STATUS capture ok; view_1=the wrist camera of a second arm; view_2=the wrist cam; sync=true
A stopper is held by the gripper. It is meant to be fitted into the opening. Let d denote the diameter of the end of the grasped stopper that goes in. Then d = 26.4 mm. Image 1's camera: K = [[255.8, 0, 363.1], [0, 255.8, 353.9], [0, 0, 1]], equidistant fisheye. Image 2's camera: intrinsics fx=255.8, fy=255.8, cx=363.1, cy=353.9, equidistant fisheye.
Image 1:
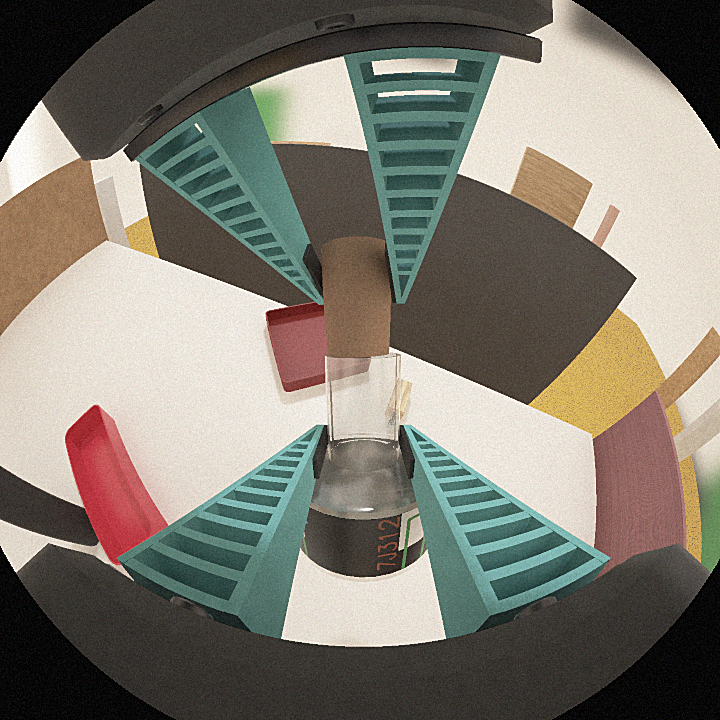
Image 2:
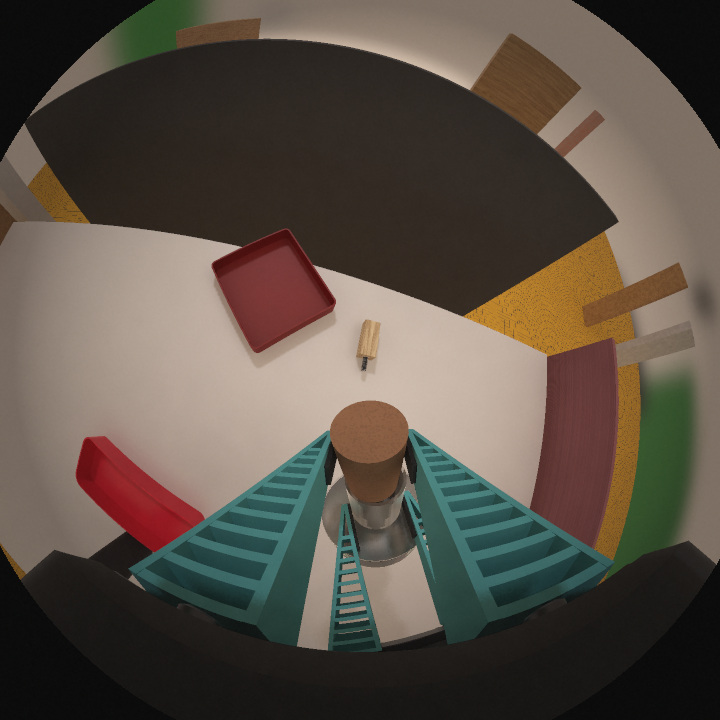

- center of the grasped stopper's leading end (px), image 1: (358, 353)
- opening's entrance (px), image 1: (362, 354)
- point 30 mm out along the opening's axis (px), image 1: (362, 279)
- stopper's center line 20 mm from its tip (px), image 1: (357, 303)
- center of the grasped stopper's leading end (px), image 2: (372, 480)
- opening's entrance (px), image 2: (375, 477)
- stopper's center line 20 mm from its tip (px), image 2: (371, 460)
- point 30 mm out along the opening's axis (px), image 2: (375, 444)
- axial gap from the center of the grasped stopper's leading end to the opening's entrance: 0.4 mm
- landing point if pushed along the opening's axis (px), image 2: (372, 480)
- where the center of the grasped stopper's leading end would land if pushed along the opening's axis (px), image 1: (358, 354)

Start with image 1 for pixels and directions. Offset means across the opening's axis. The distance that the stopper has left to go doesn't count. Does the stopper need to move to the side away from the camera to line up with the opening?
Yes

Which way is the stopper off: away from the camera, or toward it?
toward

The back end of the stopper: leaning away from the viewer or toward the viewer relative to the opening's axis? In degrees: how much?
0°

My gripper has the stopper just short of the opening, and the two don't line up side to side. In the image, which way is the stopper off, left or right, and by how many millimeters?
Left, 1.7 mm

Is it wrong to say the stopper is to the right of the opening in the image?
Yes
